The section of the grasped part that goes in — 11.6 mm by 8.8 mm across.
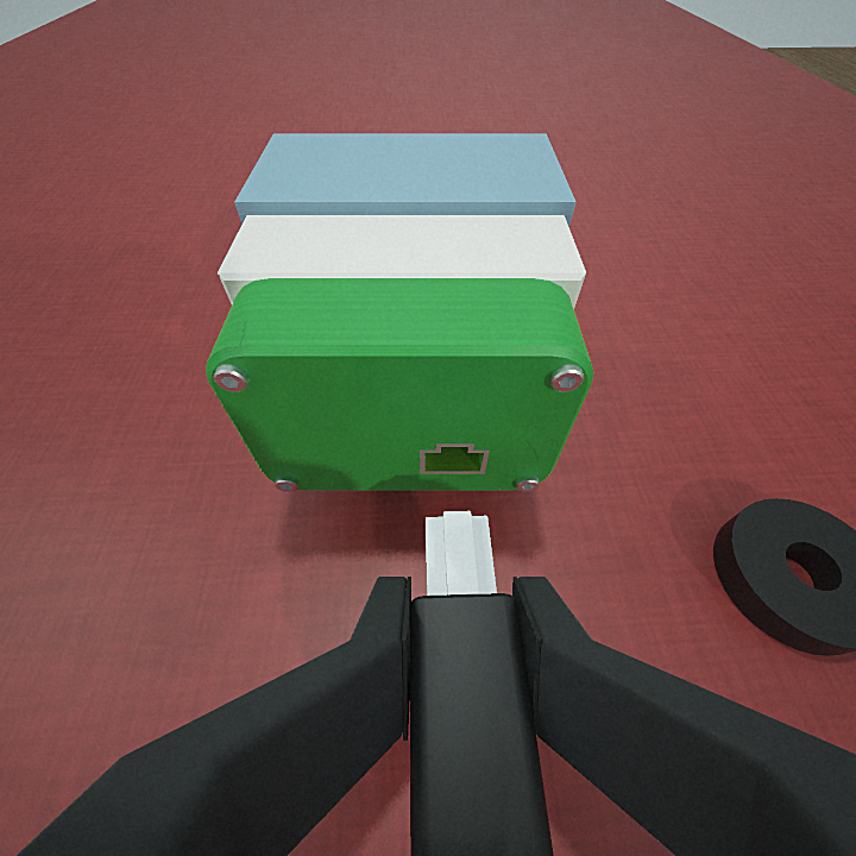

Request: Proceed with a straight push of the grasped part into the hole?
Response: Yes. It's lined up and straight, so push it straight in.

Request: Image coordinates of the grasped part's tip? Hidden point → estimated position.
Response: x=455, y=523

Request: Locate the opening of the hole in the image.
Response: x=453, y=462

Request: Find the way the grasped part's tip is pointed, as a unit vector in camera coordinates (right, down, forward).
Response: [-0.03, -0.80, 0.60]

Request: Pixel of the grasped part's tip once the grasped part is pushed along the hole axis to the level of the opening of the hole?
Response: x=452, y=462

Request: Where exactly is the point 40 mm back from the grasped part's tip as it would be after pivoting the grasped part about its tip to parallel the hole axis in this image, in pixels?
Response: x=466, y=796
